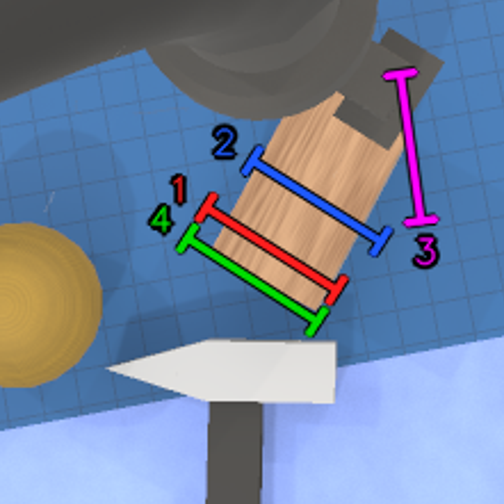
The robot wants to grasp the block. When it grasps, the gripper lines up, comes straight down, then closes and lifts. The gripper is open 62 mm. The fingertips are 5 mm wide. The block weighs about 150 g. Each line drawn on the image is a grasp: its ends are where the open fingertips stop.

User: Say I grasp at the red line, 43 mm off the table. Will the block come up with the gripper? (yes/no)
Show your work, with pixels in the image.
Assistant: Open fingertips: (206, 207) and (336, 290)
Way in: clear.
The fingers overlap it by 27 mm from their tips.
Width at the pads: 46 mm
Once gripped, the pads press on it head-on.
Weight: about 150 g
Center of mass: (313, 195), 28 mm horizontally from the middle of where it's gripped
The pads can hold that.
Answer: yes
